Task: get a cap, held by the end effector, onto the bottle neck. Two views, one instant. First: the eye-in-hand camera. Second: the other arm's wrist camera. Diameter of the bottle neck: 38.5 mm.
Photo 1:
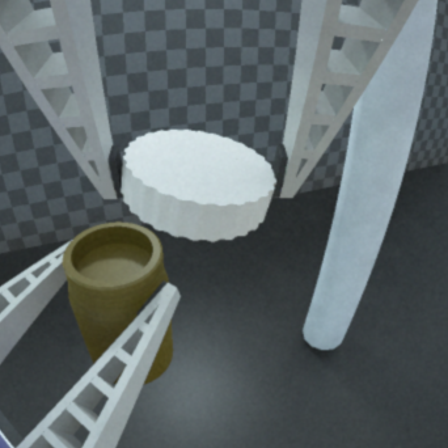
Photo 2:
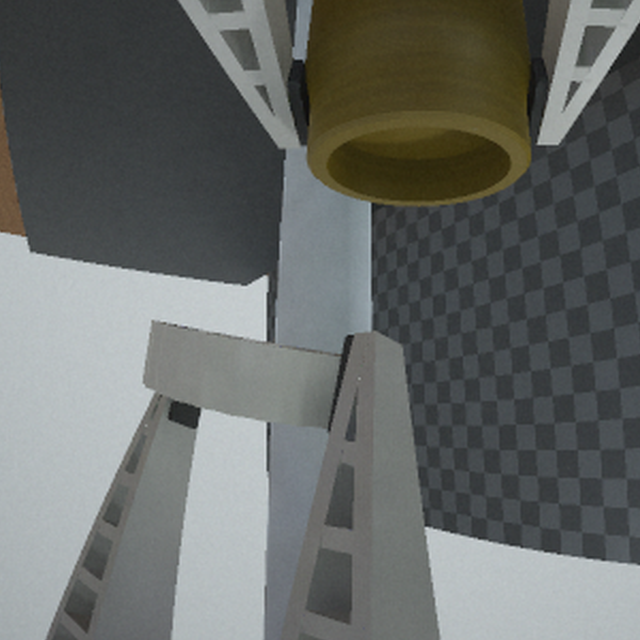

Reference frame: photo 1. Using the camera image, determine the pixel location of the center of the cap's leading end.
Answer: [195, 193]
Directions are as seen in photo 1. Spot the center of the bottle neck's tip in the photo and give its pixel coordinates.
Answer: [111, 251]
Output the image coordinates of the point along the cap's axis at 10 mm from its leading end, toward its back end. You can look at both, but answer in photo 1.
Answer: [200, 164]
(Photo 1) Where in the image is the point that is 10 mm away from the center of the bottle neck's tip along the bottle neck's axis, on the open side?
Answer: [107, 230]
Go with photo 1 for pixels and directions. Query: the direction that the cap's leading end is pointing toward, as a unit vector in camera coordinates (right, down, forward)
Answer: [-0.16, 0.80, 0.57]
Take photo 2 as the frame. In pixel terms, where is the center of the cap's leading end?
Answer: [272, 344]
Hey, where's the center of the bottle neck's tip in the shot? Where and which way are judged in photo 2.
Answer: [418, 169]
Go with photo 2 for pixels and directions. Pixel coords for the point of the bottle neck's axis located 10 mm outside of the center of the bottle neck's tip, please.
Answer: [419, 225]
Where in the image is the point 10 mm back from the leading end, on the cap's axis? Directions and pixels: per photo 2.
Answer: [265, 396]
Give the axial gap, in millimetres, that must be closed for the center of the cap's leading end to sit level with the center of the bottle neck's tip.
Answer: 28 mm
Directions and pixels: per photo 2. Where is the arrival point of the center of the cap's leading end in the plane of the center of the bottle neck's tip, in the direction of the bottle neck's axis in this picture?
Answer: [281, 201]
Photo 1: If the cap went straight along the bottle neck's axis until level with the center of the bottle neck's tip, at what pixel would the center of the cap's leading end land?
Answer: [194, 260]
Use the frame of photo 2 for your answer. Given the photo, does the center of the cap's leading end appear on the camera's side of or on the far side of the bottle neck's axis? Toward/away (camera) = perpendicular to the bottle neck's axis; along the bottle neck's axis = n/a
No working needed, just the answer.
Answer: far side
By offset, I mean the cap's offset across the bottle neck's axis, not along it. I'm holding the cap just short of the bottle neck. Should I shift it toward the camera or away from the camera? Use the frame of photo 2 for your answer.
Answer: I should shift it toward the camera.
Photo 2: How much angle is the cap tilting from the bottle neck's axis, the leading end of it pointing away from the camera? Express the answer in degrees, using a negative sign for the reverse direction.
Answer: -5
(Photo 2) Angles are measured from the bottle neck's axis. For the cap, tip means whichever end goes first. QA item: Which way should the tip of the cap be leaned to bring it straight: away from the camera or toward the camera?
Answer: The tip should be leaned 5° away from the camera.
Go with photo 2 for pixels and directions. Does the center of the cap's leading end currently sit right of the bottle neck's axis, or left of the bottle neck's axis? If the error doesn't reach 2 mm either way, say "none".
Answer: left
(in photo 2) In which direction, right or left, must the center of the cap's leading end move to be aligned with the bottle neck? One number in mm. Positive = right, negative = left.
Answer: 25
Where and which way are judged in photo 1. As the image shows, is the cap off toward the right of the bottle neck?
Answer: Yes
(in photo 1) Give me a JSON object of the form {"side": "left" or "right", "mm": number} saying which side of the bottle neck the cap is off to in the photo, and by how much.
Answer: {"side": "right", "mm": 30}
